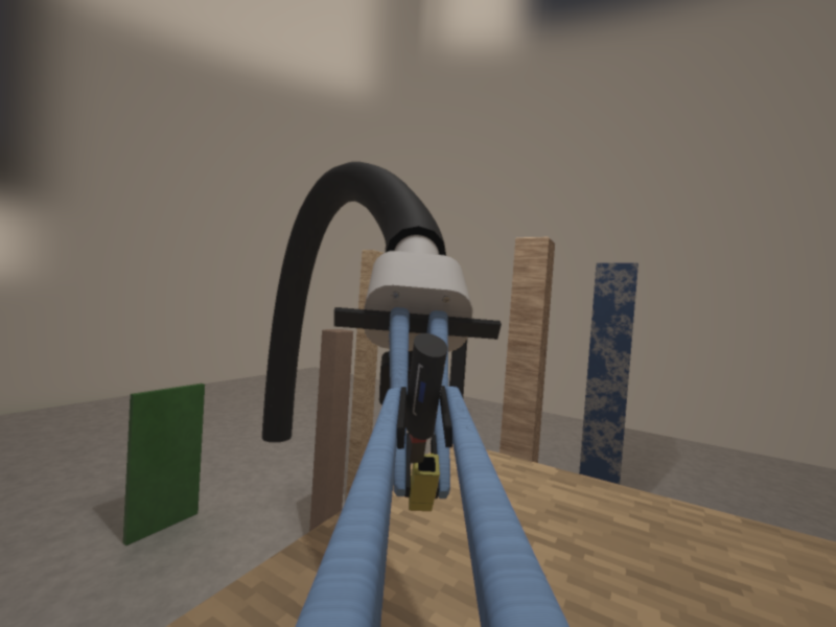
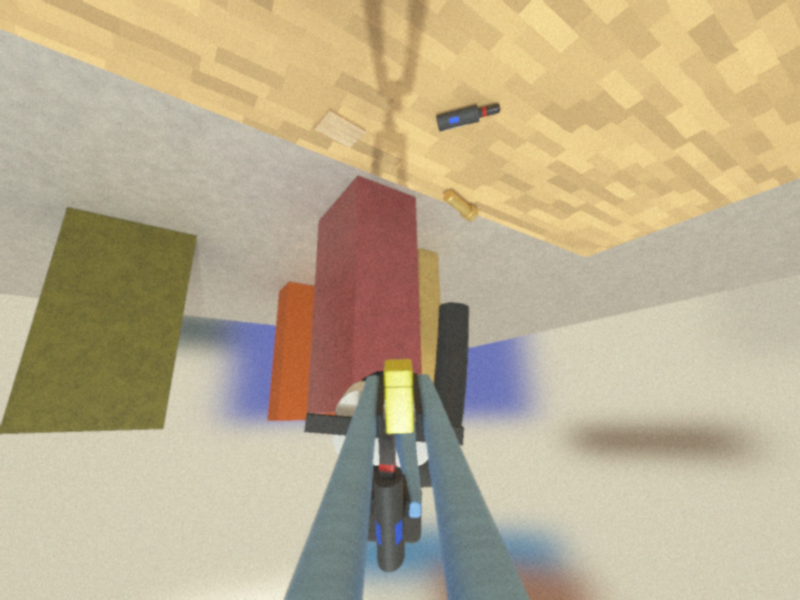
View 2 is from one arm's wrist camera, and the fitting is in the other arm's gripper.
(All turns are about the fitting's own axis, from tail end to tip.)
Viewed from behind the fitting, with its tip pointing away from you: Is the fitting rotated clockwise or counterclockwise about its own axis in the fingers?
counterclockwise
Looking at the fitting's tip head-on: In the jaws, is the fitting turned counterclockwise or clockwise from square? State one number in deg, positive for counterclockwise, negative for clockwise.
-12
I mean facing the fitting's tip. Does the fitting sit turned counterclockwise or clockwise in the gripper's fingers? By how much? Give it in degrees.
12° clockwise
